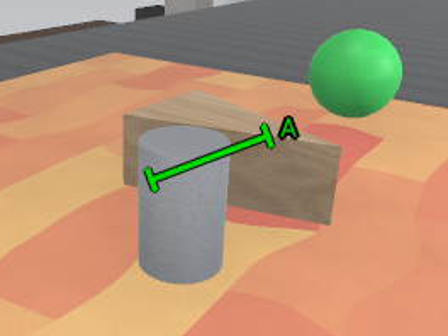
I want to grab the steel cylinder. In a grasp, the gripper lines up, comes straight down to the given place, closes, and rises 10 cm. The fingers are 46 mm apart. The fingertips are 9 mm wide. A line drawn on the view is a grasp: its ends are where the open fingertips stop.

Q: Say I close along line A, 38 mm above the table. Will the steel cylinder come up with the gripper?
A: No
